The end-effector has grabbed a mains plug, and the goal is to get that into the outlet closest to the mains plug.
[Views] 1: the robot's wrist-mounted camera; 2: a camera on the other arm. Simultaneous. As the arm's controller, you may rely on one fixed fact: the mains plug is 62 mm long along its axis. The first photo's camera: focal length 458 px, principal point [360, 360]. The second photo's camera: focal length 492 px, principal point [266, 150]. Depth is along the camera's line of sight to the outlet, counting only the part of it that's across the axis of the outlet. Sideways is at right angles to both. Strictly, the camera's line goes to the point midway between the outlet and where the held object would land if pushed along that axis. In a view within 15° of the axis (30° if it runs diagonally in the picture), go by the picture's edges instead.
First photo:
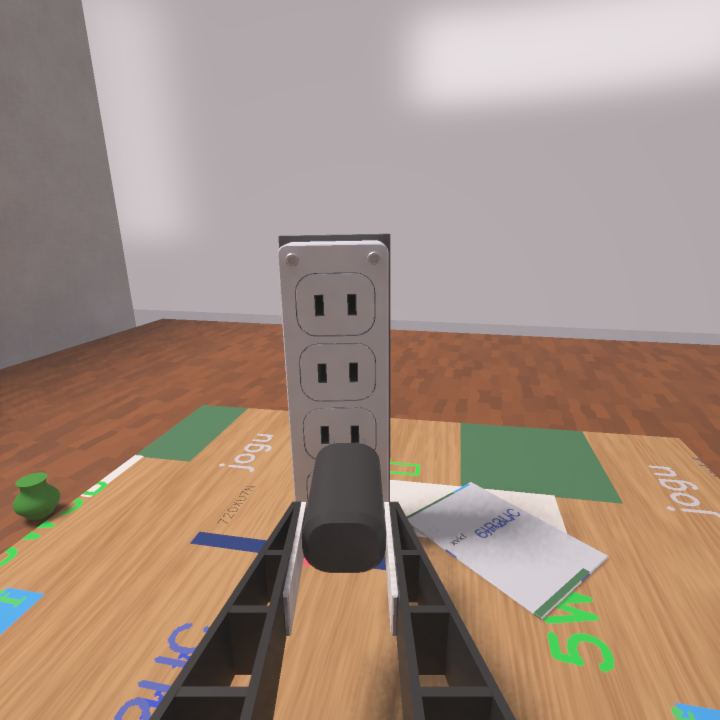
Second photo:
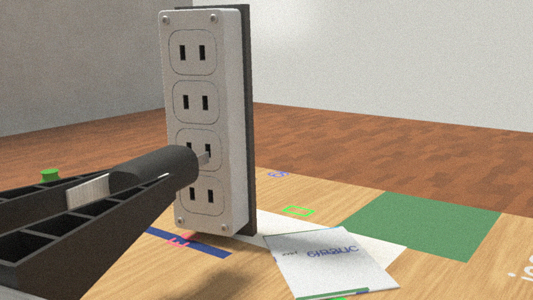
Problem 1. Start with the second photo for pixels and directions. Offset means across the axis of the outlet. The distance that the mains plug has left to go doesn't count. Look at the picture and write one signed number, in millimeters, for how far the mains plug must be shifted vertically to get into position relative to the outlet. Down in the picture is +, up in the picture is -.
-3 mm
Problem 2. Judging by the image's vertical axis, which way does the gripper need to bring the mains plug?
Up
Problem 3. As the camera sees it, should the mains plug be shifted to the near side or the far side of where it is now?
the far side
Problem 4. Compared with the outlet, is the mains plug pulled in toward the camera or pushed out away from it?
Pulled in
